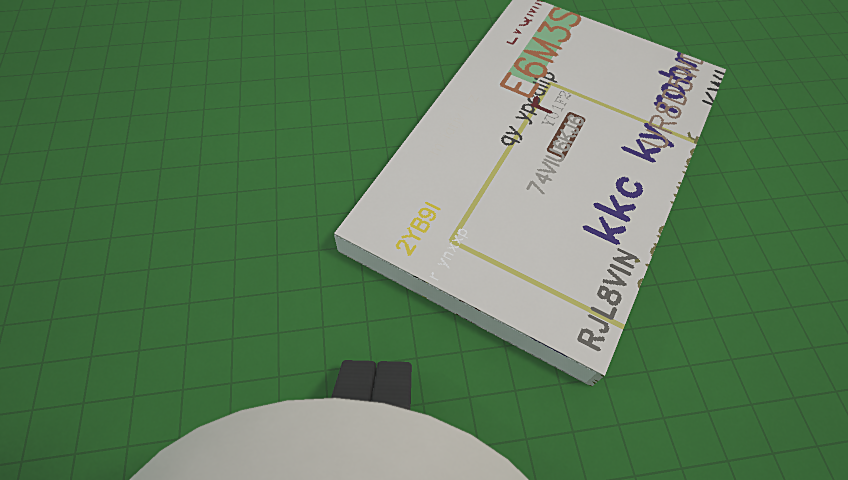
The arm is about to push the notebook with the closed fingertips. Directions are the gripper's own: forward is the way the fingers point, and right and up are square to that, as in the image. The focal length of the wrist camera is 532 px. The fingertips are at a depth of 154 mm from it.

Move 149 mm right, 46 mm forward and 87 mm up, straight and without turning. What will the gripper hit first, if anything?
The notebook

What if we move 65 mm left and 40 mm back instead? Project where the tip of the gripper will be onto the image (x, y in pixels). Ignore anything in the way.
[58, 454]
